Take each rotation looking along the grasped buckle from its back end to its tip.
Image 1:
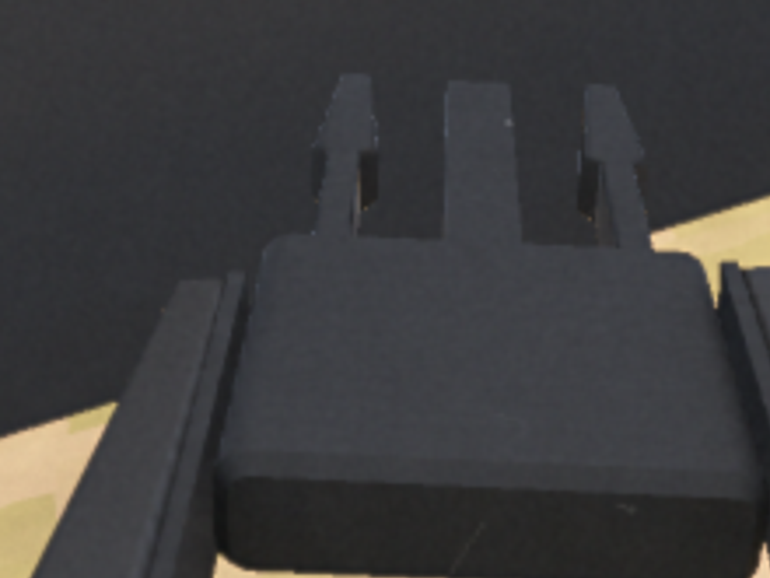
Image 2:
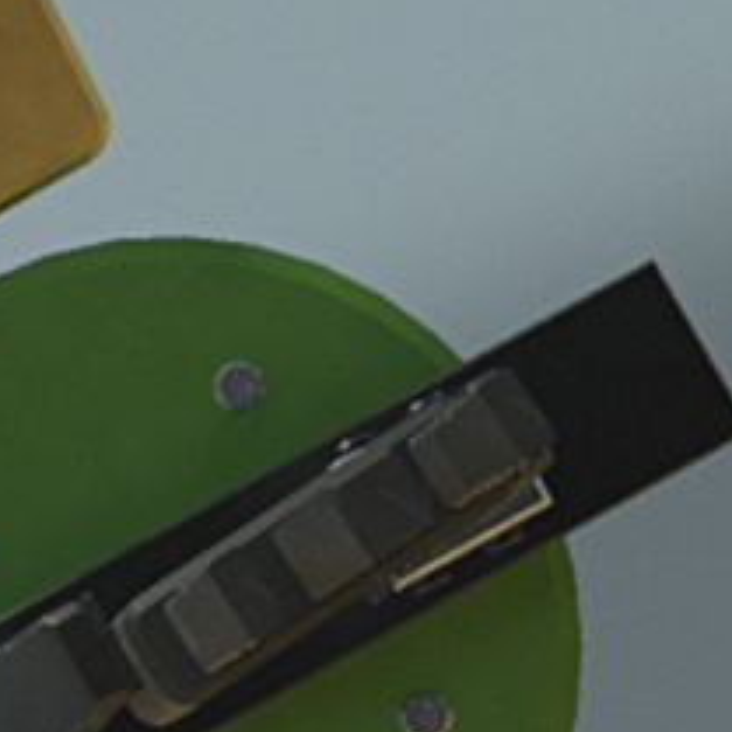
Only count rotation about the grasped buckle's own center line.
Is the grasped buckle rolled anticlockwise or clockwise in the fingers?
clockwise
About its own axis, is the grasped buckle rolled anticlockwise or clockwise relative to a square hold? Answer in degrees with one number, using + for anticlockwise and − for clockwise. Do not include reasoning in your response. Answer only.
-4.6
